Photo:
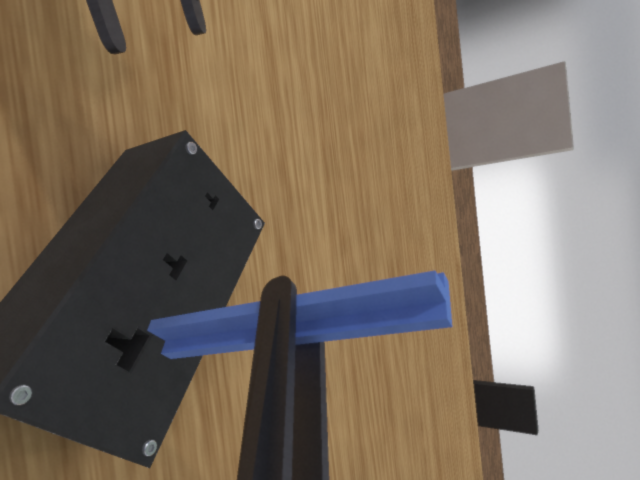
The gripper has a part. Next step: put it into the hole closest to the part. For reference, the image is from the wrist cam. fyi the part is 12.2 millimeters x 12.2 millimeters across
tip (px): (163, 333)
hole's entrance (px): (125, 344)
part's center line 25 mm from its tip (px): (223, 324)
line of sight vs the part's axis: 42 degrees
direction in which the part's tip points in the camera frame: [-0.87, 0.21, 0.44]
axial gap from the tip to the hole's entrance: 15.6 mm
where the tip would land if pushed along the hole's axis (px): (134, 331)
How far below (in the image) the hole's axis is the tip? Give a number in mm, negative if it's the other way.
-4.5
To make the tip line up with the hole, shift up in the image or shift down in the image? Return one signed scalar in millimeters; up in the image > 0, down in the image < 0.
-4.5
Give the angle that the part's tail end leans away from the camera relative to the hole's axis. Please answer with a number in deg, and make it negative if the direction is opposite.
4
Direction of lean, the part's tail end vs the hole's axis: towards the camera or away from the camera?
away
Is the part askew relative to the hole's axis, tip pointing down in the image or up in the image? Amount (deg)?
9 degrees down
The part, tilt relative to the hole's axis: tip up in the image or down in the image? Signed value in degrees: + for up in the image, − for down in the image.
-9
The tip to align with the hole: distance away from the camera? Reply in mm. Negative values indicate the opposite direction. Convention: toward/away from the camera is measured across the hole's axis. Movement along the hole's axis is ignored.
-2.2
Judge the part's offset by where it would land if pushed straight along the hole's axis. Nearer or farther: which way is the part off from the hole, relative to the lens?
Farther
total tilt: 10 degrees
